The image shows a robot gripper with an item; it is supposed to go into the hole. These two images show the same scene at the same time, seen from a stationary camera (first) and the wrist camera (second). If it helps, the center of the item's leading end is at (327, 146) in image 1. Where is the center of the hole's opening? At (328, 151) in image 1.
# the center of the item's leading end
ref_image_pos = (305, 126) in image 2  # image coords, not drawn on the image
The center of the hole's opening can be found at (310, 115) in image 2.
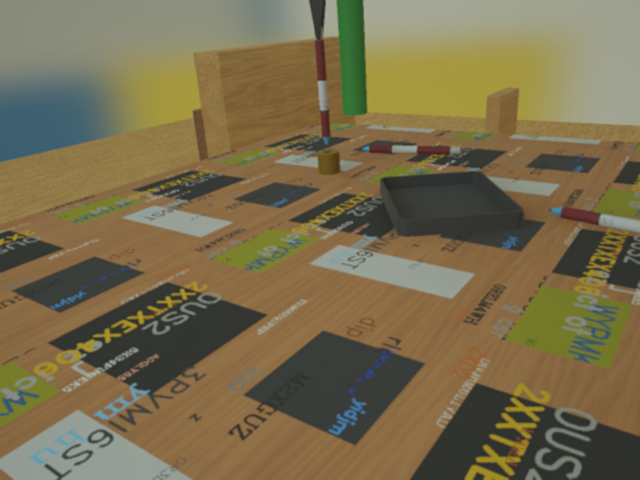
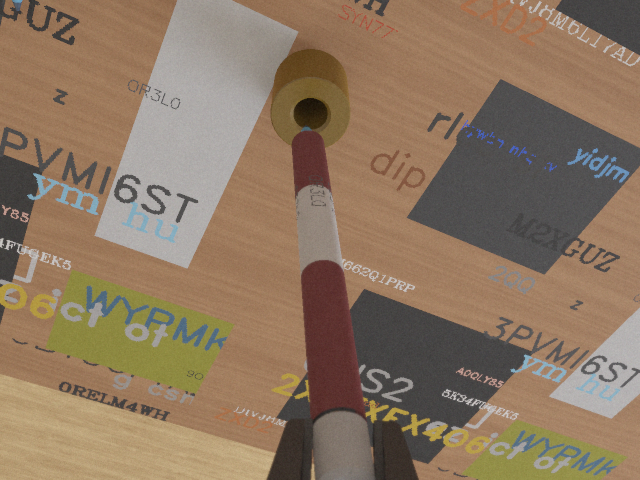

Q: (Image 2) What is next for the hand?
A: Tilt the item's tail end 3 degrees to the left, pivoting on its leading end. Shift the item 1 mm to the right and 1 mm toward the viewer. Then push it straight in.
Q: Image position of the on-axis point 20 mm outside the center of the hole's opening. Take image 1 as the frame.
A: (327, 134)
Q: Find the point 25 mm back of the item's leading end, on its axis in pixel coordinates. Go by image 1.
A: (325, 125)
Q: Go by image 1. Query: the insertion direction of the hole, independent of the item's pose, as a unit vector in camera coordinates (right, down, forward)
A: [0.06, 0.92, 0.39]
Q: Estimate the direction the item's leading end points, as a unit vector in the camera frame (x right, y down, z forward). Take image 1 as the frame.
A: [0.07, 0.90, 0.44]
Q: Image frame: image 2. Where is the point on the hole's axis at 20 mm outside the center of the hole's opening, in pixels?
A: (310, 144)
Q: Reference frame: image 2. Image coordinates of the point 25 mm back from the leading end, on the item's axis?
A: (310, 165)
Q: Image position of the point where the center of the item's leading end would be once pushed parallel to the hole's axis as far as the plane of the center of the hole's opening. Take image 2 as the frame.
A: (306, 119)
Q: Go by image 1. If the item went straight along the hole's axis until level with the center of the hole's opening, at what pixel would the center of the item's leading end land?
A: (327, 151)
